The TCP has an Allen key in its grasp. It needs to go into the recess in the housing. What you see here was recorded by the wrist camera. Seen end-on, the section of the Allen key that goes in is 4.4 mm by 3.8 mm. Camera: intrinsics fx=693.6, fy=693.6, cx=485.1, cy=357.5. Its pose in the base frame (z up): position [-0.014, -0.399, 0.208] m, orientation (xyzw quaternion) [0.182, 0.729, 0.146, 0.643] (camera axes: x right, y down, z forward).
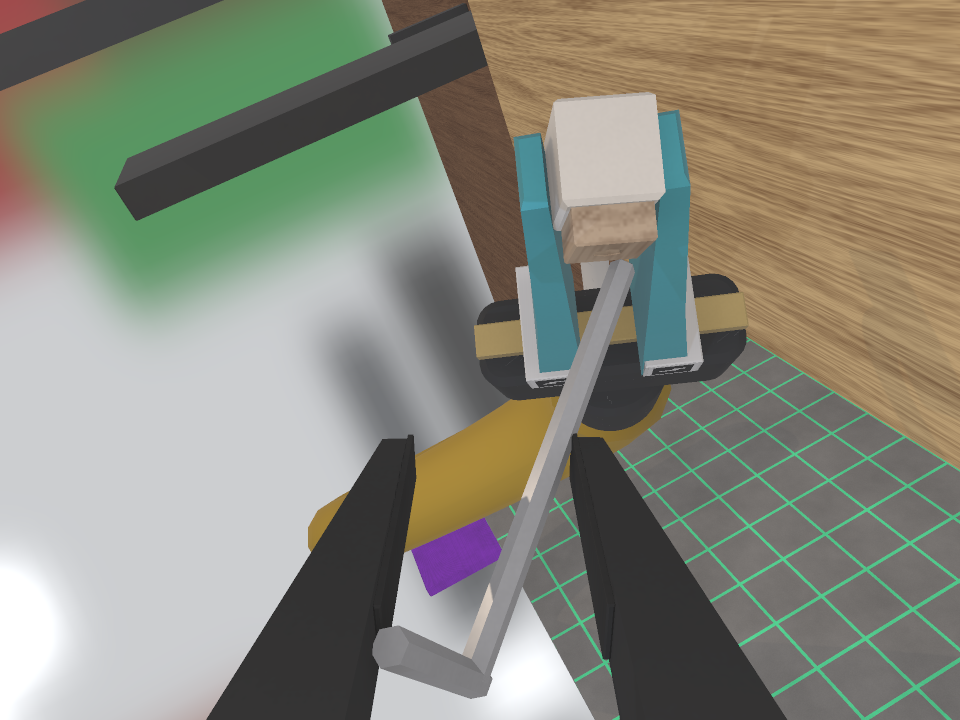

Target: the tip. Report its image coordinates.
(623, 266)
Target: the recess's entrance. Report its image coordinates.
(608, 252)
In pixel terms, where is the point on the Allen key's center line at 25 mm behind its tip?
(575, 395)
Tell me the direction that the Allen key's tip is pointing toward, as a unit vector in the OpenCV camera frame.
[0.37, -0.85, 0.39]
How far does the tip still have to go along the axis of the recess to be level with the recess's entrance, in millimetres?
2.7 mm
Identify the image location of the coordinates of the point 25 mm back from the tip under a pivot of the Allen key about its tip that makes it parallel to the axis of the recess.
(637, 415)
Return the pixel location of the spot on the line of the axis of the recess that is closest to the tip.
(609, 268)
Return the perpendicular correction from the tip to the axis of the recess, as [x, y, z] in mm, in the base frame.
[1.7, -0.7, 1.6]
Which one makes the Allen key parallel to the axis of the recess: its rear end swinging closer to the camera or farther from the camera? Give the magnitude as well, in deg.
26 degrees farther
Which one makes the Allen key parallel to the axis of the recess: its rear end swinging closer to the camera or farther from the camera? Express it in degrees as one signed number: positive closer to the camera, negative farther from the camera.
-26
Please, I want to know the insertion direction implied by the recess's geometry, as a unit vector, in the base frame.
[0.00, -0.92, -0.38]
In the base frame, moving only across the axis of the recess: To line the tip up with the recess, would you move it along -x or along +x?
+x
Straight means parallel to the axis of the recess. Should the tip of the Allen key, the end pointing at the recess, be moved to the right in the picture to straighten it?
No
